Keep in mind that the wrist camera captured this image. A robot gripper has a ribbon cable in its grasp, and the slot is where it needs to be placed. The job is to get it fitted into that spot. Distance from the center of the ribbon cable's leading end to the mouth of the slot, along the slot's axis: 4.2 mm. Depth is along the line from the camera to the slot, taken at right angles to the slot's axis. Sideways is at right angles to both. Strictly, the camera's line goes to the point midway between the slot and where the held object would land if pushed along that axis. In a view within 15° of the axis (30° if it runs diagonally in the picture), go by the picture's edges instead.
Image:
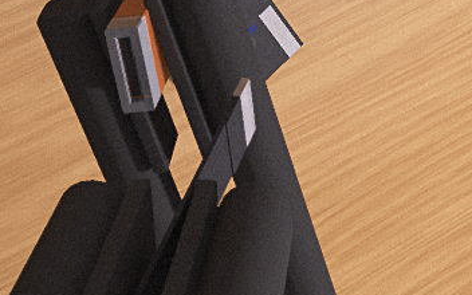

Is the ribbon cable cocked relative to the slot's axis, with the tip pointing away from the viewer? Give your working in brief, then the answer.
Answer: If it were straight, the ribbon cable would be seen about 24° from end-on
It's seen about 45° from end-on
Its back end leans 45 - 24 = 21° away from the viewer, so its tip points toward the viewer
Answer: no
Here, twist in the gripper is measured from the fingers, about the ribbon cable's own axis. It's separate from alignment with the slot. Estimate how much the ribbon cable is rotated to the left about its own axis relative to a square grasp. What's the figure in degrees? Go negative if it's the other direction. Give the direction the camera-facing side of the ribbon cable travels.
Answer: 2
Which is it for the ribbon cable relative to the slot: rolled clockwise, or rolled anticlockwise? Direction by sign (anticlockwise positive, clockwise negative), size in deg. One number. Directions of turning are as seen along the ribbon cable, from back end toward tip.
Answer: -7
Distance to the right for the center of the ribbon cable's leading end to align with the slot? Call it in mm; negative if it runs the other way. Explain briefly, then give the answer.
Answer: Tip at x=248, y=103, slot at x=130, y=70
Gap along the axis ≈ 4.2 mm
Pushed straight in, it lands at x=251, y=92
Its miss has a component of 121.2 px to the right
Scale that way ≈ 6.98 px/mm
Offset = 121.2 / 6.98 = 17.4 mm
Answer: -17.4
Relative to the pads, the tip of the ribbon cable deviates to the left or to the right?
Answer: right
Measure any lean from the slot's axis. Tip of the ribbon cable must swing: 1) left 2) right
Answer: 1
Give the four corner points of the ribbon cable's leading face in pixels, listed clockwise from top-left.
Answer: x=241, y=77, x=249, y=78, x=255, y=128, x=248, y=127
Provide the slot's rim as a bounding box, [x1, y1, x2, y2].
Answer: [117, 38, 142, 102]
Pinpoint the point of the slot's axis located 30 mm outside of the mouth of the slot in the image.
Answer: x=81, y=161
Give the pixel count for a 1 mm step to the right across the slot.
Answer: 7.1
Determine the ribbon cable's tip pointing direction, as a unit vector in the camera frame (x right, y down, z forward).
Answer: [0.23, -0.69, 0.69]
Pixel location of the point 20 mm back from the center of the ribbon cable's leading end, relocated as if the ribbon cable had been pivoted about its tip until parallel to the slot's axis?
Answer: x=232, y=165
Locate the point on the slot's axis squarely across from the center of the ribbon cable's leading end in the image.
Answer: x=124, y=81
